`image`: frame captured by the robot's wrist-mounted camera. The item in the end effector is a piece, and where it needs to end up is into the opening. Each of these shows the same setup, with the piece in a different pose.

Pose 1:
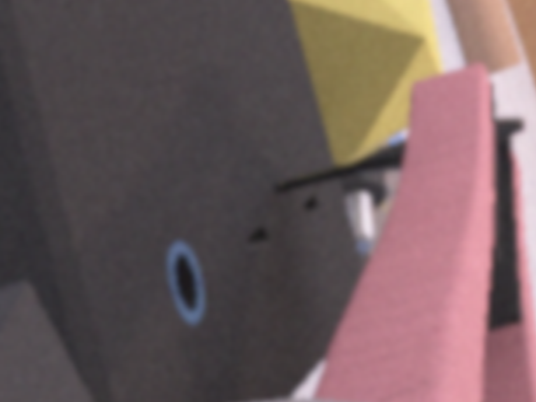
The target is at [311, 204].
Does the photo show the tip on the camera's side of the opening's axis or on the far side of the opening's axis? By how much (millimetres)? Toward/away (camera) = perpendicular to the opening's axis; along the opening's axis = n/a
camera's side, 12.1 mm
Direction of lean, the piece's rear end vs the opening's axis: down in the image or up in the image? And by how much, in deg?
down, 2°
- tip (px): [282, 186]

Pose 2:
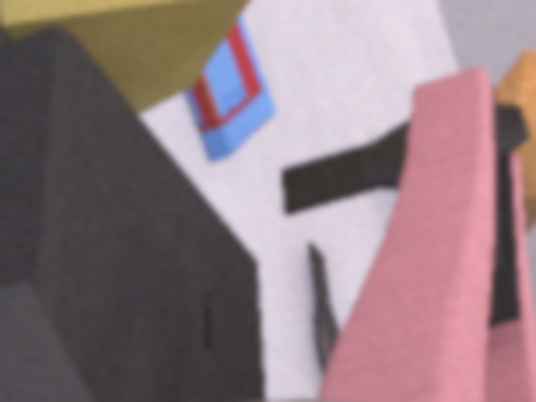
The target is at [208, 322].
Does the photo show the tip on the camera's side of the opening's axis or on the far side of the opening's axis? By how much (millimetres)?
far side, 4.8 mm
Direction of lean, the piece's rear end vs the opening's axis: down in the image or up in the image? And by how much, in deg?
down, 2°
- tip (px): [282, 192]

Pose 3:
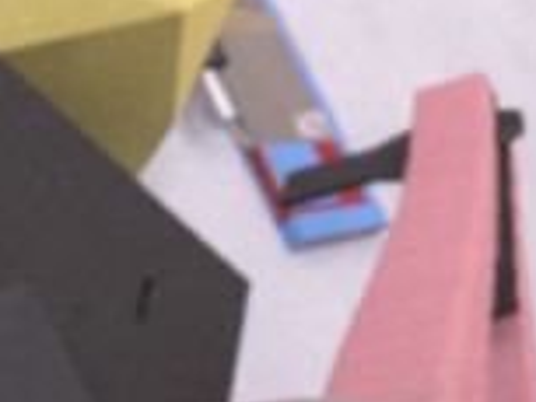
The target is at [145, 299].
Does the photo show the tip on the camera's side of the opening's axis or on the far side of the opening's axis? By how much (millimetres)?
camera's side, 0.1 mm
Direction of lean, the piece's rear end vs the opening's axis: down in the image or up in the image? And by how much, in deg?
down, 17°
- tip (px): [283, 191]

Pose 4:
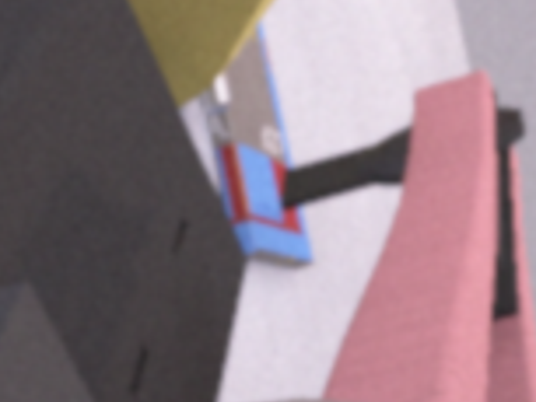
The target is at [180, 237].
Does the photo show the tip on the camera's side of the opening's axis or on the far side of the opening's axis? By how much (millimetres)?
camera's side, 1.4 mm
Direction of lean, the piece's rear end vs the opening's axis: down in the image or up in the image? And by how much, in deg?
down, 1°
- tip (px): [283, 190]

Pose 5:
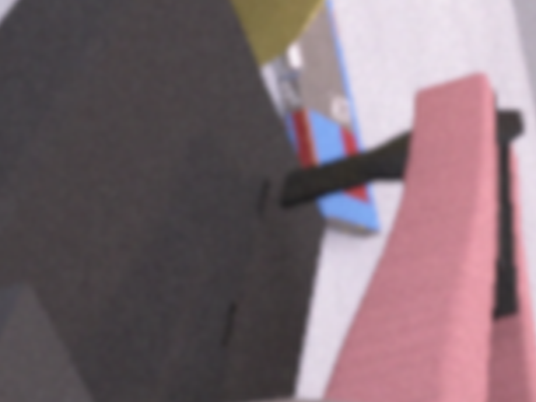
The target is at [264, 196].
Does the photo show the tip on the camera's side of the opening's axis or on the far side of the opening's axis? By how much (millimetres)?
0.0 mm
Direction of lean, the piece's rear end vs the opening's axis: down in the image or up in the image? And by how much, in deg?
0°
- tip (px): [283, 191]

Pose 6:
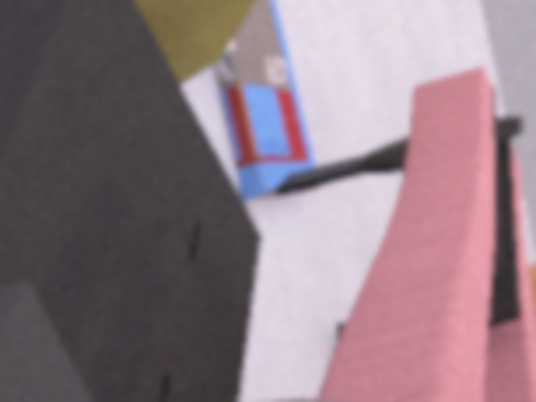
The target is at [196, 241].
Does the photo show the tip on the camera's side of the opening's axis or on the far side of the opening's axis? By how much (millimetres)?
far side, 1.8 mm
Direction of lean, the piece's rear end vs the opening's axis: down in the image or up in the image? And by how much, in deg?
down, 2°
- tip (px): [283, 185]

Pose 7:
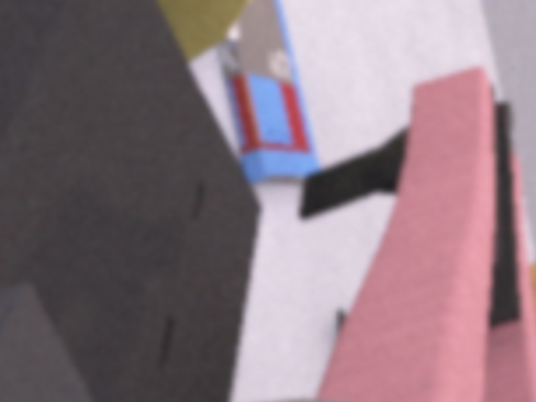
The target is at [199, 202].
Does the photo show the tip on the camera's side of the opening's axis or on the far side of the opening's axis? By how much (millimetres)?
camera's side, 1.8 mm
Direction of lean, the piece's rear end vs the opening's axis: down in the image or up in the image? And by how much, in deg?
up, 4°
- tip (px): [303, 198]

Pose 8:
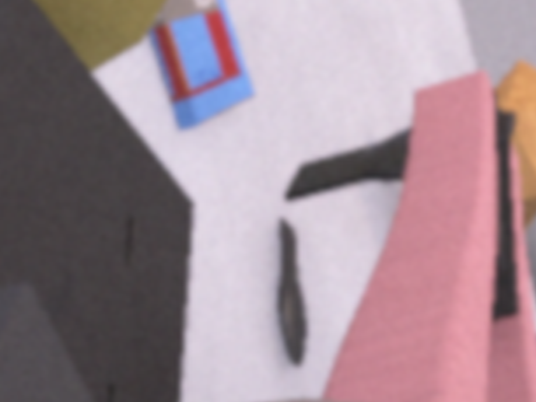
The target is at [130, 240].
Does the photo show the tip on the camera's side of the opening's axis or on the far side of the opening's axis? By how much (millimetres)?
camera's side, 5.1 mm
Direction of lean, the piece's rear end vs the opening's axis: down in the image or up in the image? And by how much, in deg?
down, 2°
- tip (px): [293, 183]
